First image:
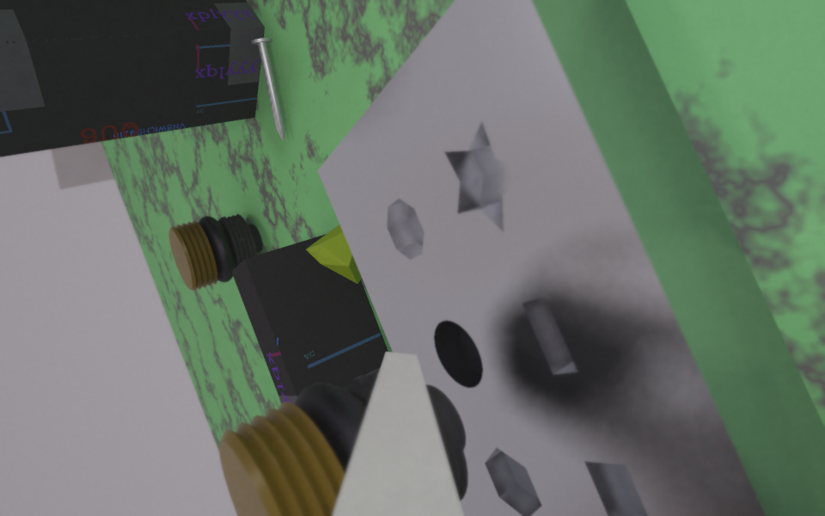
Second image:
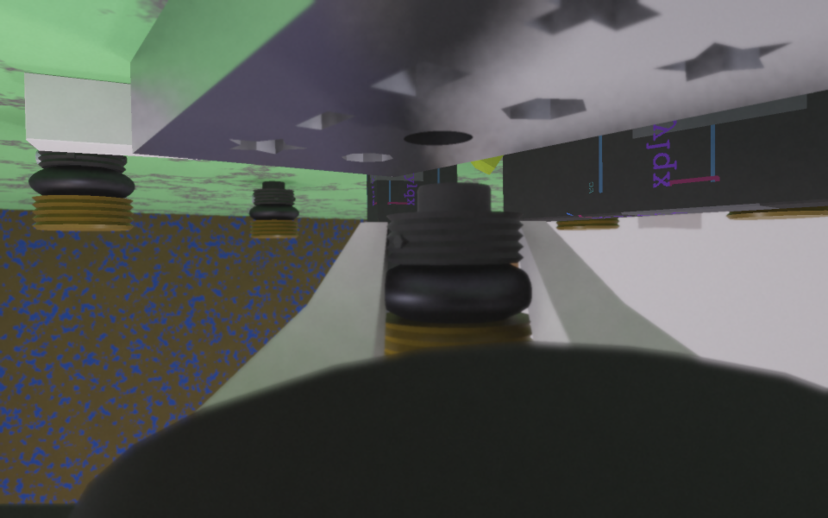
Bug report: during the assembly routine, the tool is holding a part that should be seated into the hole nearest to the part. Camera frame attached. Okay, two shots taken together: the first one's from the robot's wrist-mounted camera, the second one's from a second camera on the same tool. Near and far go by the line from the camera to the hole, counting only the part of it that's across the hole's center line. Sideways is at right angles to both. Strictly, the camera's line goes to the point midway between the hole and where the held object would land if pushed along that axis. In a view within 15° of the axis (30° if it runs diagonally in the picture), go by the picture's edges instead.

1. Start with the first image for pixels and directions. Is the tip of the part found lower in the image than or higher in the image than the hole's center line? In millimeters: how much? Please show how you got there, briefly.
Tip at x=440, y=419, hole at x=457, y=354
Gap along the axis ≈ 11.6 mm
Pushed straight in, it lands at x=483, y=392
Its miss has a component of 46.8 px down in the image
Scale that way ≈ 4.97 px/mm
Offset = 46.8 / 4.97 = 9.4 mm
=> lower, 9.4 mm

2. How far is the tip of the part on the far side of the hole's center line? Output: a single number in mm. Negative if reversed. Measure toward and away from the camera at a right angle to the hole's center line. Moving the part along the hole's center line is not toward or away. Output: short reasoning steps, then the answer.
The first image: tip at x=440, y=419, hole at x=457, y=354
The second image: tip at x=454, y=186, hole at x=438, y=138
Let g be the gap along the axis, d the offset away from the first image's camera, and s the offset downward in the first image
s ≈ 9.4 mm
In the first image it looks 8.6 mm out along the axis: 0.84 g + 0.54 d - 0.03 s = 8.6
In the second image it looks 3.0 mm across the axis (right is positive): 0.88 d + 0.47 s = 3.0
Solving: g = 11.6 mm, d = -1.6 mm
=> -1.6

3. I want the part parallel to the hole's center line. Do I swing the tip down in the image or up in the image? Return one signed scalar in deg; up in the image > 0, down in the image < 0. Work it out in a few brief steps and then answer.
Tip at x=440, y=419
30 mm back along its center line: x=299, y=505
If it were straight, that would be at x=298, y=505
The difference has a component of 0.0 px up in the image
At about 6.54 px/mm, that's 0.0 / 6.54 = 0.0 mm
Its back end leans asin(0.0 / 30) = 0° that way
=> 0

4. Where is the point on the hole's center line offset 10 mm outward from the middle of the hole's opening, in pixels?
x=420, y=373

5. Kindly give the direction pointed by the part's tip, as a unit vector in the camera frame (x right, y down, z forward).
[0.79, -0.29, 0.55]

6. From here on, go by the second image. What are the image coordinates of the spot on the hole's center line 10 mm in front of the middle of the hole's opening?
x=438, y=184

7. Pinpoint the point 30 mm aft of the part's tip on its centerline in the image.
x=455, y=335

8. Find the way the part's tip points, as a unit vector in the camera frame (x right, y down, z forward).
[-0.01, -1.00, -0.02]

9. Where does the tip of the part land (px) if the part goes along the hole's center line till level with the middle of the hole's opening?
x=453, y=128

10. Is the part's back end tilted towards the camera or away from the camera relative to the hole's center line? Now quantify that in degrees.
0 degrees

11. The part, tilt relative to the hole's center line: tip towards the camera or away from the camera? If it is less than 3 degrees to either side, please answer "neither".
neither
